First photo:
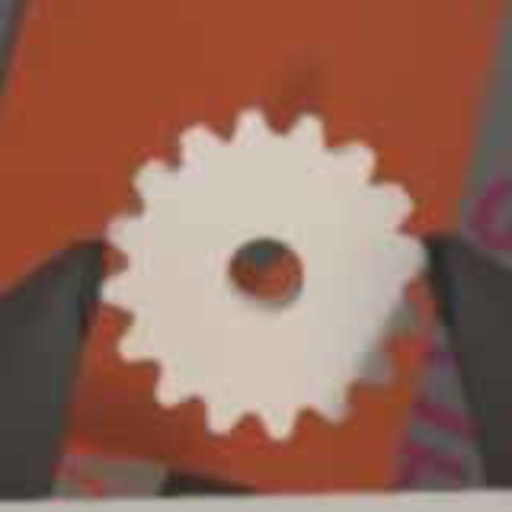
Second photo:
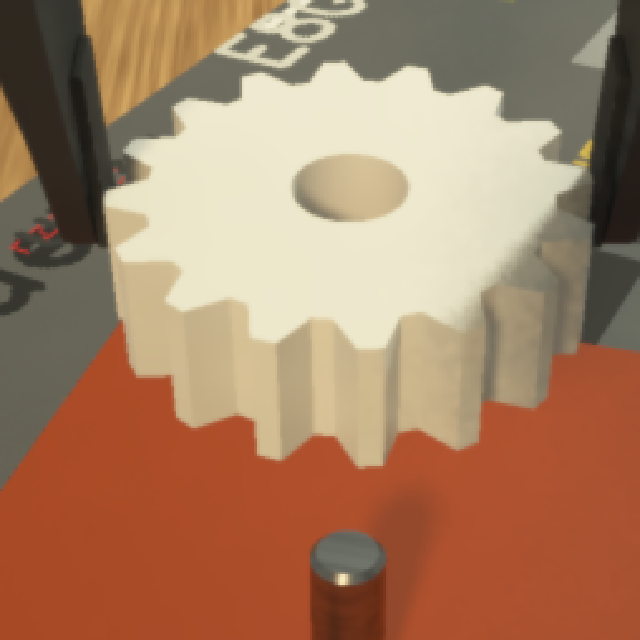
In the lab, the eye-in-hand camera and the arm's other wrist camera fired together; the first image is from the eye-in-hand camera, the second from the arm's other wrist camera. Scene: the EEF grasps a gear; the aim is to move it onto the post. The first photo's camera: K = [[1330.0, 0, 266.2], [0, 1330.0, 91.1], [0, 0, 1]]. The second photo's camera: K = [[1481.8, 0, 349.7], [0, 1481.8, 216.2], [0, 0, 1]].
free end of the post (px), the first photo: (262, 246)
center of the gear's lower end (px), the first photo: (265, 261)
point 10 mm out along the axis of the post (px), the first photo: (262, 249)
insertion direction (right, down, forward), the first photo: [0.00, 0.07, 1.00]
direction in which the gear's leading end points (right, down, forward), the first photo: [0.00, -0.03, 1.00]
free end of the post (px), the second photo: (347, 551)
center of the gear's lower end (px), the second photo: (350, 298)
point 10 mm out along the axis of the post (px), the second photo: (347, 479)
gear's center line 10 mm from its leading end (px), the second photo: (350, 214)
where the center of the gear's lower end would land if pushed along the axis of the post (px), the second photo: (350, 555)
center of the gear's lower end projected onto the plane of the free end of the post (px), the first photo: (264, 249)
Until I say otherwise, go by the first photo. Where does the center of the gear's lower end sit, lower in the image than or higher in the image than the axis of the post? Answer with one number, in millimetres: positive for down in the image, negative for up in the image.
0.5
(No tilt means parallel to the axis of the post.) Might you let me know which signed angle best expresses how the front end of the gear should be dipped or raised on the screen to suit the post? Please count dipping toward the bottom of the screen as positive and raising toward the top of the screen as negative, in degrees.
+6°
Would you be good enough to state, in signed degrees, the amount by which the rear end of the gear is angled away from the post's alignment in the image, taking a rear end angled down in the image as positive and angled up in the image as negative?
+6°
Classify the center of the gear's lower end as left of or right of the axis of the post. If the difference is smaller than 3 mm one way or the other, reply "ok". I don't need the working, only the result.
ok
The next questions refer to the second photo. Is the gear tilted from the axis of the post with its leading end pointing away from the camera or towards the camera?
away
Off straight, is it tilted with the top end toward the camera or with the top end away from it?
Top toward
